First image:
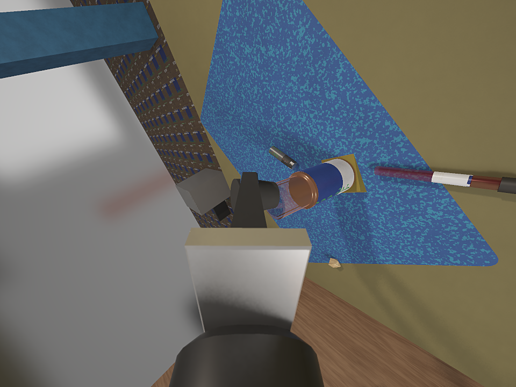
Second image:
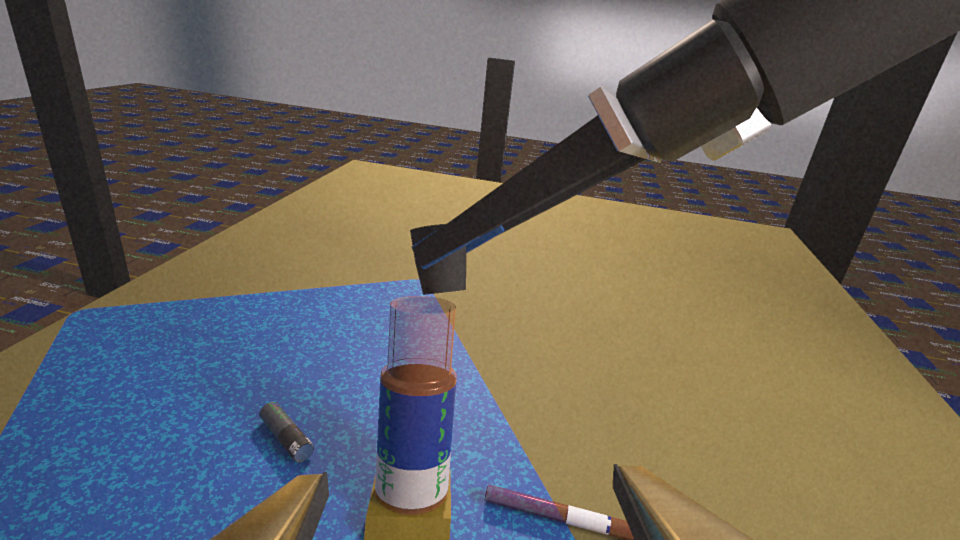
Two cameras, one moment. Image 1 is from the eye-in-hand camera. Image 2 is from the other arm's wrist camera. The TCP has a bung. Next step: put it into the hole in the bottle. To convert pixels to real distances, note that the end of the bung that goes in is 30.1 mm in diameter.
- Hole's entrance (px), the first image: (272, 202)
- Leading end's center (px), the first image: (273, 194)
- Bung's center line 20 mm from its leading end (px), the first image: (253, 195)
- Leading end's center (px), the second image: (444, 292)
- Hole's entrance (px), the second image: (423, 304)
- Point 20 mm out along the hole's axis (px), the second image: (425, 270)
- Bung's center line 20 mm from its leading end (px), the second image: (440, 258)
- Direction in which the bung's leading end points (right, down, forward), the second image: [0.11, 0.99, -0.03]
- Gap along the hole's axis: 5.3 mm
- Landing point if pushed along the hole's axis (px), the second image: (443, 301)
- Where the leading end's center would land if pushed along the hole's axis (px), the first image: (277, 193)

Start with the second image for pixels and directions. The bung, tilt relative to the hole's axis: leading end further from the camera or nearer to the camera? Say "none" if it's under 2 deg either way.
Nearer

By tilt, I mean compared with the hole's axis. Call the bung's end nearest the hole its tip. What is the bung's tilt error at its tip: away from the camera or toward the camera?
The tip is off by 15° toward the camera.

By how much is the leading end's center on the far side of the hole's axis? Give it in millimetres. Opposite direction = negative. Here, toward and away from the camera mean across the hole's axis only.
9.6

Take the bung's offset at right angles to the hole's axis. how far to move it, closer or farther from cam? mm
closer, 9.6 mm

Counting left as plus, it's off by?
-11.6 mm

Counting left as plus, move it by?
11.6 mm

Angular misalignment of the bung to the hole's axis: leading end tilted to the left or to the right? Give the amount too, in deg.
Right, 10 deg

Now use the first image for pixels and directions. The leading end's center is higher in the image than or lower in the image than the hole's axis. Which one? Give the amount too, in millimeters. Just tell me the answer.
Higher, 6.8 mm

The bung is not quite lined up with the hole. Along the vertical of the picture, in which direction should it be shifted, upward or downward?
Downward
